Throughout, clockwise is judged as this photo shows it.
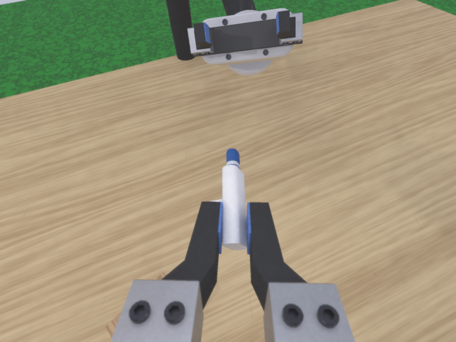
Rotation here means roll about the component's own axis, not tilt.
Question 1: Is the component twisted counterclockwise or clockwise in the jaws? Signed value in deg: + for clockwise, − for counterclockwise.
-23
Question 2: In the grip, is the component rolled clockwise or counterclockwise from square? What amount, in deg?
Counterclockwise, 23°
